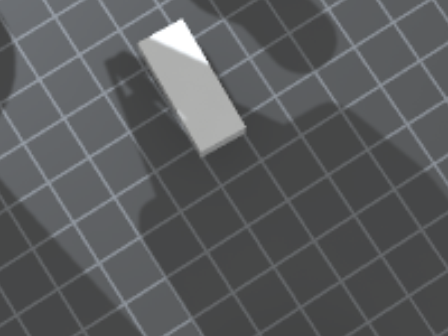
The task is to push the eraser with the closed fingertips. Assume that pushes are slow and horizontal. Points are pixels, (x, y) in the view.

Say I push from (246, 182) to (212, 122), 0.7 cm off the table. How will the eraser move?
It slides along with almost no turn.
